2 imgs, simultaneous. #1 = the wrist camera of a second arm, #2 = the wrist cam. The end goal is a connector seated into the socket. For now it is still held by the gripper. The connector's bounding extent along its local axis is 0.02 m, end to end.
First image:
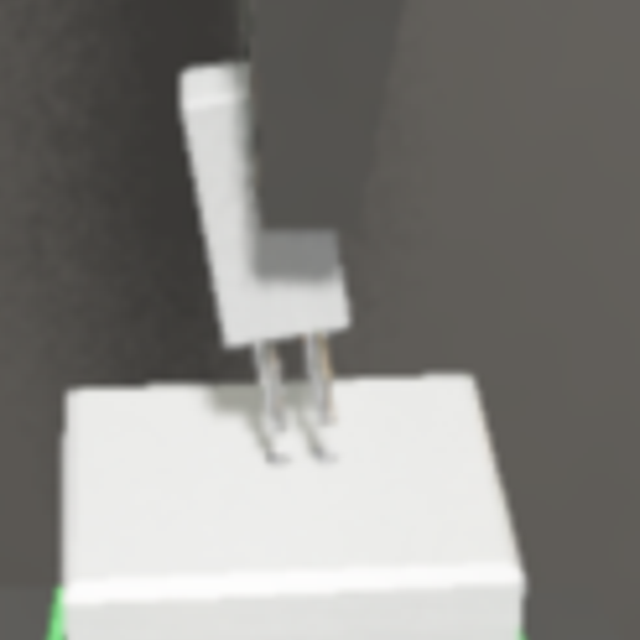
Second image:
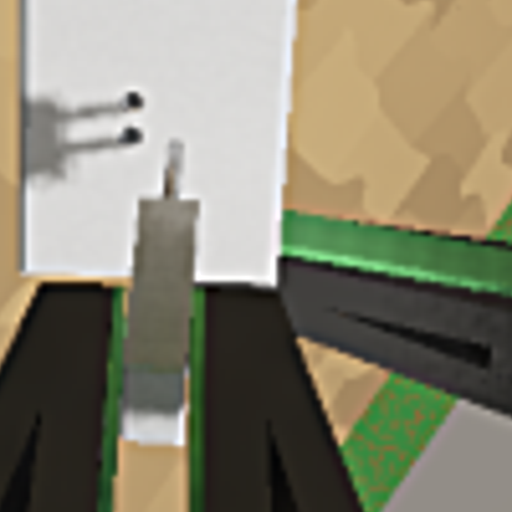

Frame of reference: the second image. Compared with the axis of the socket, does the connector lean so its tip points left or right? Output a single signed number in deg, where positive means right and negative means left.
1.9

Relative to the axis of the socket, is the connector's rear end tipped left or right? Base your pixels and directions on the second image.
Left

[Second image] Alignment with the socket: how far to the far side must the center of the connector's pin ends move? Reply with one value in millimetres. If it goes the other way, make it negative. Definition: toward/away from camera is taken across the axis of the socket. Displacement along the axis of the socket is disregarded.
0

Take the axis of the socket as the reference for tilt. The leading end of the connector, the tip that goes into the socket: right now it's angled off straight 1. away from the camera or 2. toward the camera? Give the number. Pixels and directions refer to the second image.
2

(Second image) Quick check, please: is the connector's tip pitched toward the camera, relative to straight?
Yes
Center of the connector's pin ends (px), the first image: (303, 425)
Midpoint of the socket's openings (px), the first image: (302, 456)
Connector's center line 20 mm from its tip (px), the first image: (246, 84)
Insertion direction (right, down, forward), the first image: [-0.01, 0.86, 0.51]
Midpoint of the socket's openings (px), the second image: (130, 119)
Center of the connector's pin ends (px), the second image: (174, 160)
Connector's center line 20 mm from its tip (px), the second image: (152, 402)
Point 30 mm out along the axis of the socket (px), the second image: (109, 426)
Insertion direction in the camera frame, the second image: [0.03, -0.44, 0.90]
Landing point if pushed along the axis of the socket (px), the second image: (175, 124)
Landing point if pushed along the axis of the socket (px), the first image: (302, 490)
